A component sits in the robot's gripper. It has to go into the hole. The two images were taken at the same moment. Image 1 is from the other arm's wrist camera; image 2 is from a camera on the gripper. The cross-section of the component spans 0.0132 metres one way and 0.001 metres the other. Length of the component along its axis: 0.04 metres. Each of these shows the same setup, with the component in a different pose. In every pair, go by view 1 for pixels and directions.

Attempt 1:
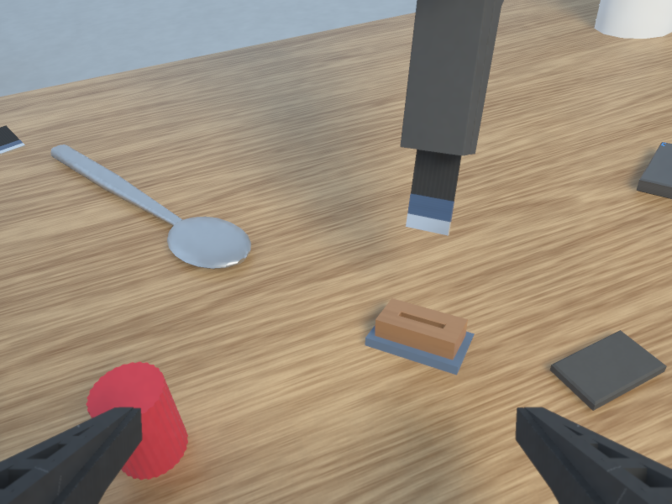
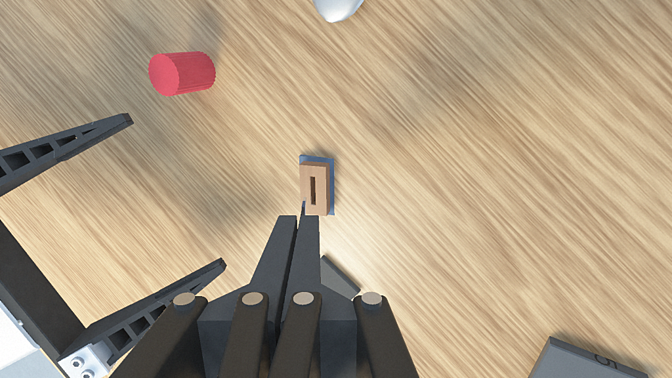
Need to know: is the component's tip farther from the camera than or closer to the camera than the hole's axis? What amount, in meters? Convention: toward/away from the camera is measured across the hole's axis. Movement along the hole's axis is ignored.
0.006 m farther

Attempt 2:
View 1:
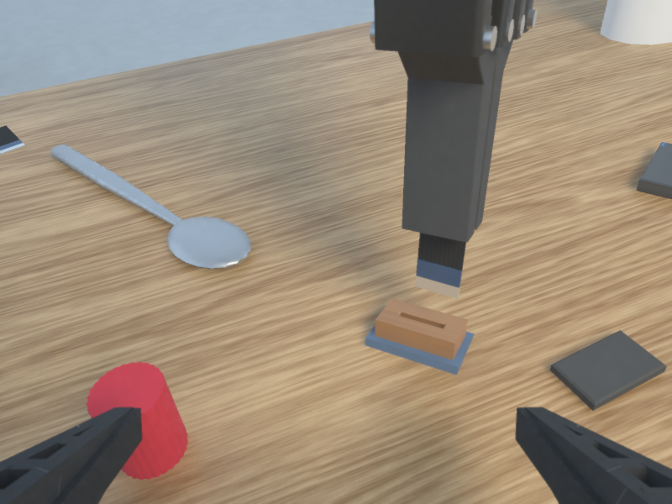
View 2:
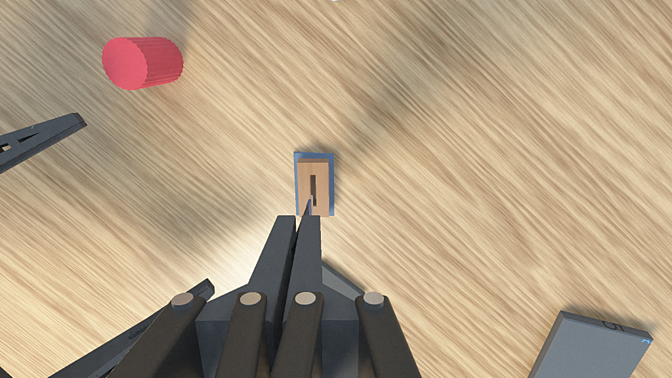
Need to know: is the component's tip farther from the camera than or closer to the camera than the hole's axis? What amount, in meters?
0.001 m closer

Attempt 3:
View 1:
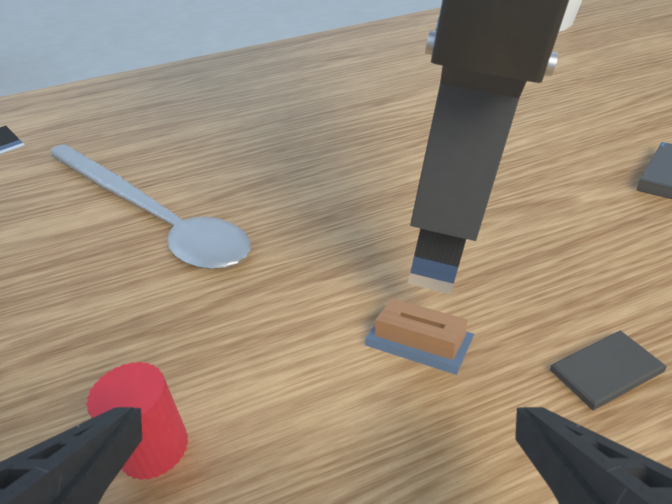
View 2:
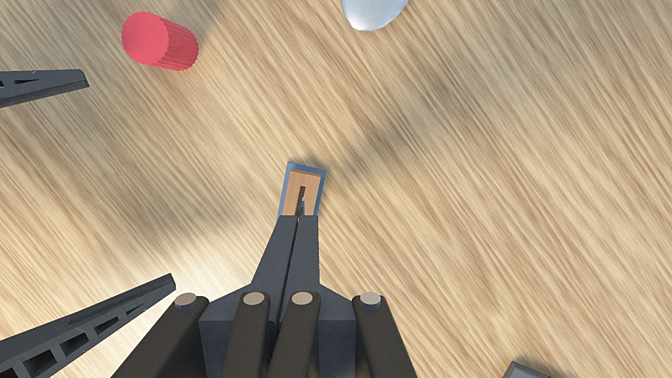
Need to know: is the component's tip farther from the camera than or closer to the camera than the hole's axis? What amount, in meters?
0.002 m farther

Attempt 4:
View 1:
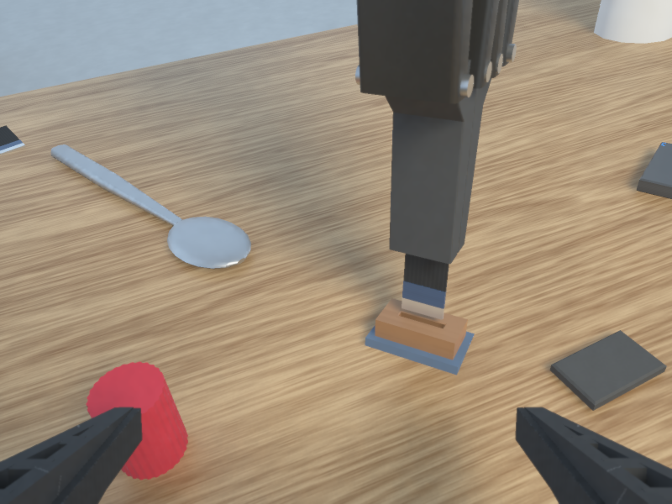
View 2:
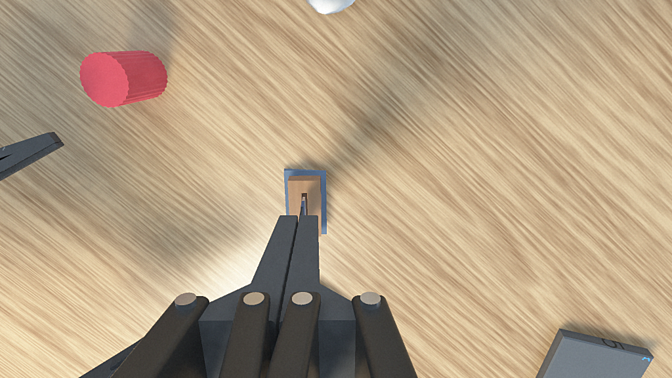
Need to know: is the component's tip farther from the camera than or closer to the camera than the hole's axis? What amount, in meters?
0.000 m
